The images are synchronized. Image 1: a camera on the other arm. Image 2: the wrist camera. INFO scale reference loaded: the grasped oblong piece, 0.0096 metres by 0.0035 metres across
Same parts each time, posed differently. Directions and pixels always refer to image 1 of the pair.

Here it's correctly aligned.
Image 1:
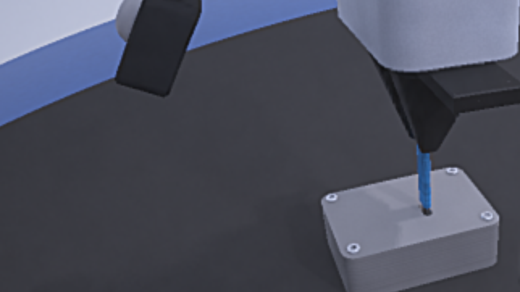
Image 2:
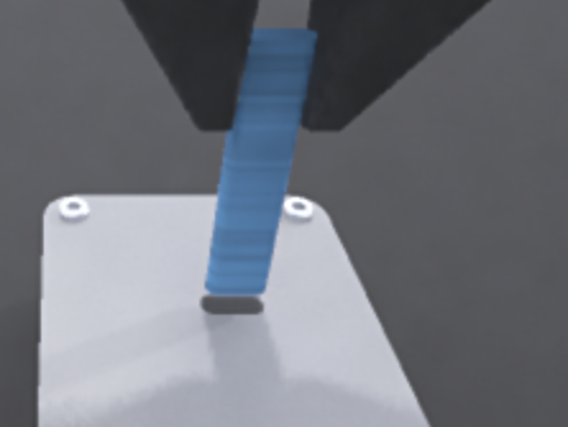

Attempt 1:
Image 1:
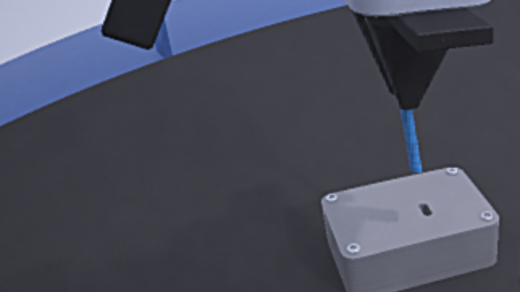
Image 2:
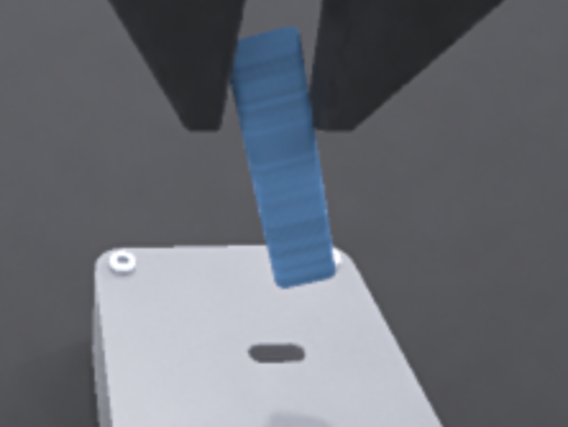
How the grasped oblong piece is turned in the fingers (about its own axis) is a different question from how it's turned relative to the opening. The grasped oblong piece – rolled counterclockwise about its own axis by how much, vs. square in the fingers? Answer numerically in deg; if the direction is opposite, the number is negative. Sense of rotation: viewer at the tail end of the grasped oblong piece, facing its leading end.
0

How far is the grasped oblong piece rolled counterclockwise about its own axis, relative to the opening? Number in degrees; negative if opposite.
-2

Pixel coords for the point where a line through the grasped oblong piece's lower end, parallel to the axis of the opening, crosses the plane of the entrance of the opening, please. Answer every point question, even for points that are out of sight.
(418, 211)

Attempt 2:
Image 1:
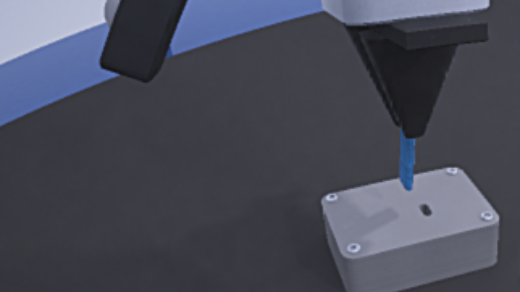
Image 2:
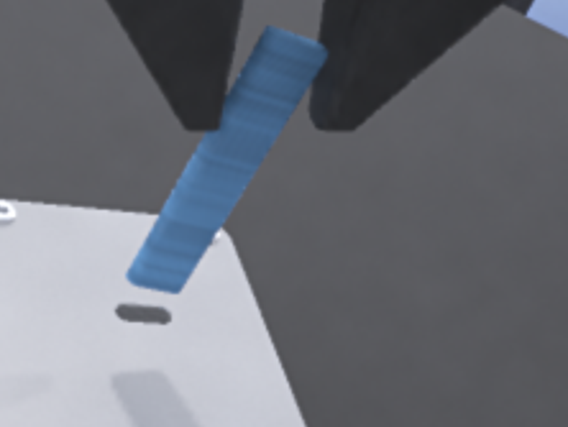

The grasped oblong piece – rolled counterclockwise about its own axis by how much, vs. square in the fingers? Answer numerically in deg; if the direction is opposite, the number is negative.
8

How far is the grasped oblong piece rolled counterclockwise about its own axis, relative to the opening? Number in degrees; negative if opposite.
4

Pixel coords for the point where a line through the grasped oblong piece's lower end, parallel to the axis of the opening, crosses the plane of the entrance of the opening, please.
(407, 209)

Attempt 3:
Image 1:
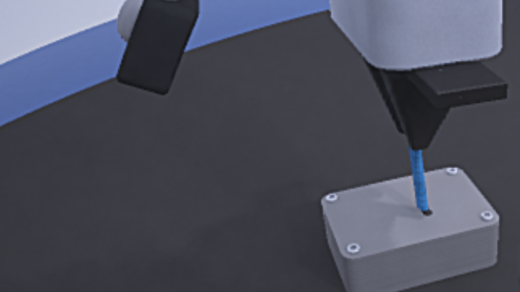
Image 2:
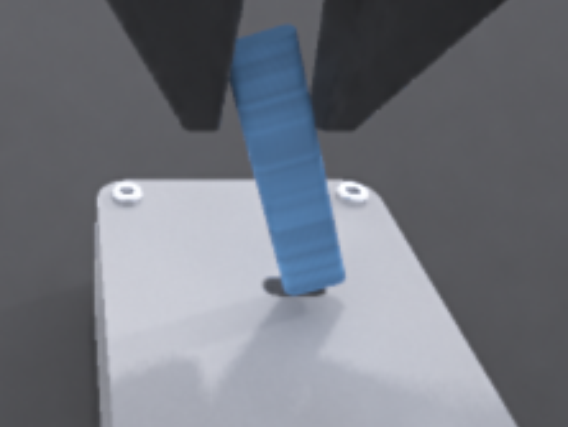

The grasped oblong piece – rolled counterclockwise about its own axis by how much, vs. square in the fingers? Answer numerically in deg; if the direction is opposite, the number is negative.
0

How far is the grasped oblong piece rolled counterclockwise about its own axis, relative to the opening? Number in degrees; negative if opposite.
0

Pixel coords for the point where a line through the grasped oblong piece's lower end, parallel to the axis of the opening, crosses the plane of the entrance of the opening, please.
(422, 212)

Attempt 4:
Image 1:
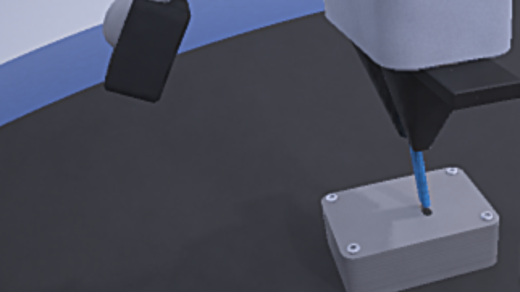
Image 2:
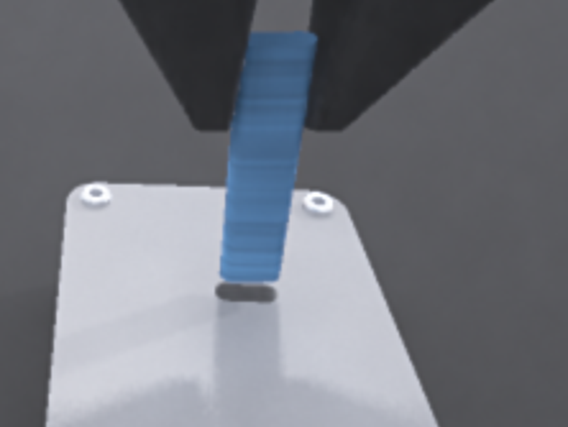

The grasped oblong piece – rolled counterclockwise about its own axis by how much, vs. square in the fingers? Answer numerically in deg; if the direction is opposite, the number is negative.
-5

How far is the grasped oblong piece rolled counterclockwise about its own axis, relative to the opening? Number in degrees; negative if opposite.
-2

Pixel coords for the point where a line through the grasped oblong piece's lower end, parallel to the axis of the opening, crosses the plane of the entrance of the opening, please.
(425, 209)

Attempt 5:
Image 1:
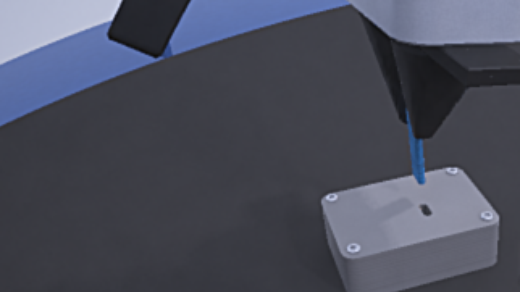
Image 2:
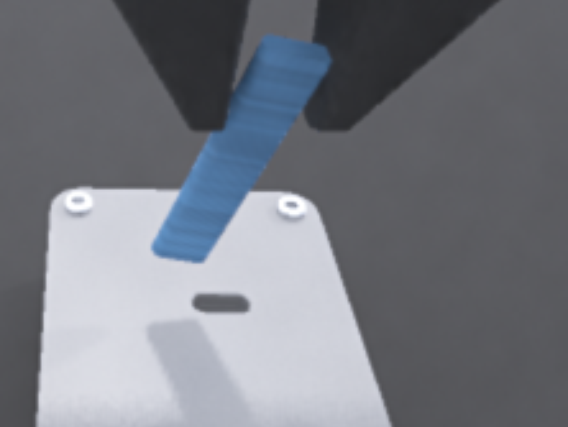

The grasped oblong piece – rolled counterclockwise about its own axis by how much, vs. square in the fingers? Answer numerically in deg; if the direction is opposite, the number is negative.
-1

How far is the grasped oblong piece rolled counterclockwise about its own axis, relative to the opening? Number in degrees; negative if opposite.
2

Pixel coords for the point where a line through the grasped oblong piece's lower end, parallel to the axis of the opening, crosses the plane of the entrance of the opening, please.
(420, 199)
